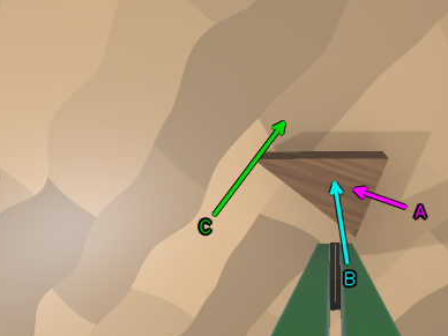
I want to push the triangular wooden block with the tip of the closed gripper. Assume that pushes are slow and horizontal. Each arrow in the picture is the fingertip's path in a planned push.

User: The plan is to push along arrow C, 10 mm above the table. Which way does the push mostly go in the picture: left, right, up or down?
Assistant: up

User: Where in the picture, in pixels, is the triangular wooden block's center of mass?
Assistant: [333, 181]

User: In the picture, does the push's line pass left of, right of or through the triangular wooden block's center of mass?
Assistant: Left of it

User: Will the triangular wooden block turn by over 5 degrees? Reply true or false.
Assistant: true
